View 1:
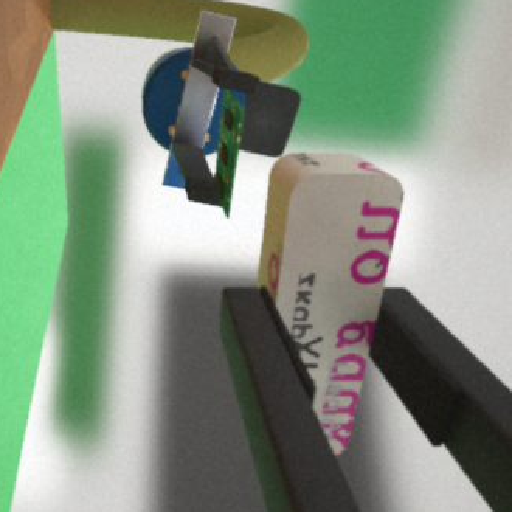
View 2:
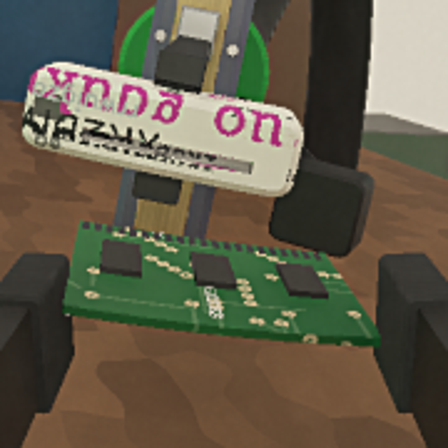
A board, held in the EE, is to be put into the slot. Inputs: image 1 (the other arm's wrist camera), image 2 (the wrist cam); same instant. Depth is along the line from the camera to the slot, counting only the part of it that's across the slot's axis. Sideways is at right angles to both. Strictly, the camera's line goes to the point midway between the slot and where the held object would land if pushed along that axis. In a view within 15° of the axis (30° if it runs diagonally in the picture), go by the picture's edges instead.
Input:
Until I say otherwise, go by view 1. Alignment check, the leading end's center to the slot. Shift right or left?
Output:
Left
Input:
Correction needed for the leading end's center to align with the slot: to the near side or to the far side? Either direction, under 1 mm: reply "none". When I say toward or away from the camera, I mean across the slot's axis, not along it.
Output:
Far side
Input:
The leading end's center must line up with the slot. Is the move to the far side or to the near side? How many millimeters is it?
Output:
10 mm to the far side
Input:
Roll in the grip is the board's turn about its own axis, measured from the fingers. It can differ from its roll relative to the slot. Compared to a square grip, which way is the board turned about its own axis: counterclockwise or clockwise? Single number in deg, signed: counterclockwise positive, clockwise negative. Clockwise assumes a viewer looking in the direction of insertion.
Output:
-10.3
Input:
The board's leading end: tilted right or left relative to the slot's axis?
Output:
Left
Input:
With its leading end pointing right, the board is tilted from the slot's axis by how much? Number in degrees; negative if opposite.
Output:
-3.4
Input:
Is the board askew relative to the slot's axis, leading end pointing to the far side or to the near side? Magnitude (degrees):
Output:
6.3 degrees to the far side
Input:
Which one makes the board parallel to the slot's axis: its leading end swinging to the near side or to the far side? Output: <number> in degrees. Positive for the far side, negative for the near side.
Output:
-6.3
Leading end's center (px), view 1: [234, 168]
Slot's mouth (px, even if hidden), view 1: [281, 284]
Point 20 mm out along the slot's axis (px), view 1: [262, 250]
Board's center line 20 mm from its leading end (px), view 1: [225, 149]
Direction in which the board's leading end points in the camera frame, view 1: [0.01, 0.50, -0.86]
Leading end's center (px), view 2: [203, 243]
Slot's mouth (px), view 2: [166, 151]
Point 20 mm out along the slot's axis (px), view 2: [160, 168]
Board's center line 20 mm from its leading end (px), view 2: [216, 289]
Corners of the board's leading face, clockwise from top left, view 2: [81, 220], [323, 252], [321, 260], [80, 228]
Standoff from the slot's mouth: 66 mm
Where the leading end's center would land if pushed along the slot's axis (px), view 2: [210, 162]
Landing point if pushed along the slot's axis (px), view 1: [285, 241]
